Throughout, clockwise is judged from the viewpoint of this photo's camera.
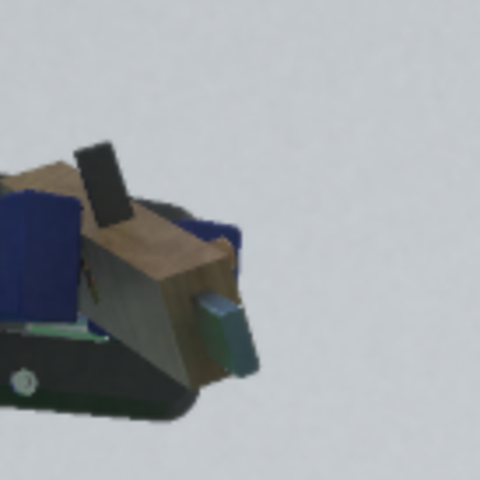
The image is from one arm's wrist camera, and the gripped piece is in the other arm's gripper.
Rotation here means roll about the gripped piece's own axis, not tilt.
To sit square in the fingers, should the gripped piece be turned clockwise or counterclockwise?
Clockwise
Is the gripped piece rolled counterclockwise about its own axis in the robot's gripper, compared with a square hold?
Yes
